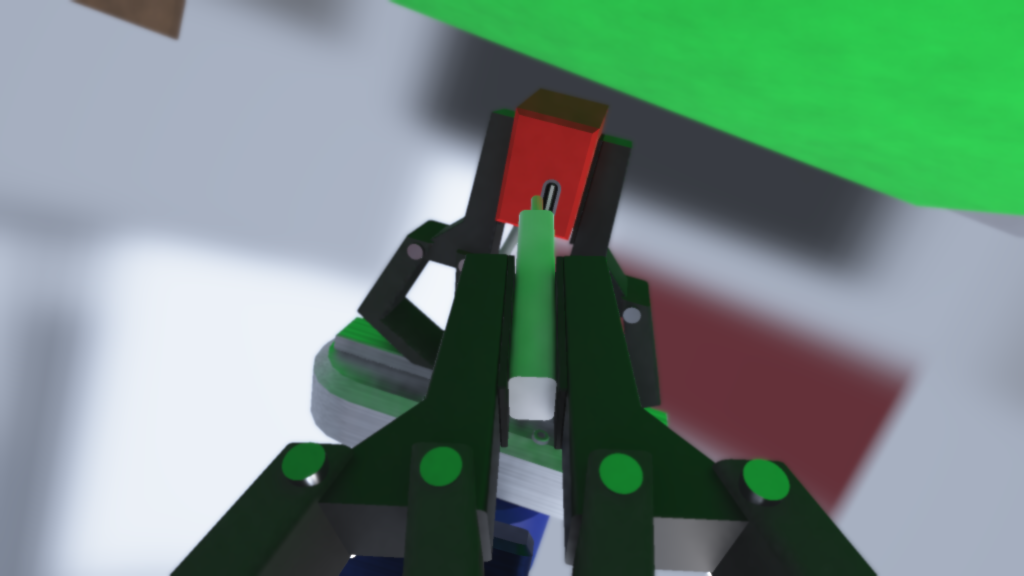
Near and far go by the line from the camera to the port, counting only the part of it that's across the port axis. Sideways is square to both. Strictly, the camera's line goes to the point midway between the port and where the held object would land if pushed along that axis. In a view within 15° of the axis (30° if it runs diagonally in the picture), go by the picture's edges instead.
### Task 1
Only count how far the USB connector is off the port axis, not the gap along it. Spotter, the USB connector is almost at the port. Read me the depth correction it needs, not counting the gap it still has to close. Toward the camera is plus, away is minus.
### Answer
-1 mm
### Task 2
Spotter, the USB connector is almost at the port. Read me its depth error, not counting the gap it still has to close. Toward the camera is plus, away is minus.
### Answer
+1 mm
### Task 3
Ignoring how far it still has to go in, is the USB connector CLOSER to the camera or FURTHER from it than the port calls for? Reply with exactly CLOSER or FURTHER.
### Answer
CLOSER
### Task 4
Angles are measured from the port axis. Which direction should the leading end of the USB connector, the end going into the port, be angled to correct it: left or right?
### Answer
right
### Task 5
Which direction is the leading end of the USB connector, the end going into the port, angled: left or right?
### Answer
left
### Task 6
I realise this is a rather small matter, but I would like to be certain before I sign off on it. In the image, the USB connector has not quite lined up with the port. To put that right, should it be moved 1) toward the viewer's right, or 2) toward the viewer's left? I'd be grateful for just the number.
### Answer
1
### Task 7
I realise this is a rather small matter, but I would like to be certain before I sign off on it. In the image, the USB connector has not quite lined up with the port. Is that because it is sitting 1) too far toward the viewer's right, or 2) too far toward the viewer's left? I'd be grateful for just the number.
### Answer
2
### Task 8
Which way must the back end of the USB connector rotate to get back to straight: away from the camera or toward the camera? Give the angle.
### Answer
Toward the camera, 8°
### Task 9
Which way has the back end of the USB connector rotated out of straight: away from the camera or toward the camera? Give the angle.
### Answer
Away from the camera, 8°
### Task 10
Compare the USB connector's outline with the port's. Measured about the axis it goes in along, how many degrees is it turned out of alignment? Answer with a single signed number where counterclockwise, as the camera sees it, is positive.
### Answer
+10 degrees
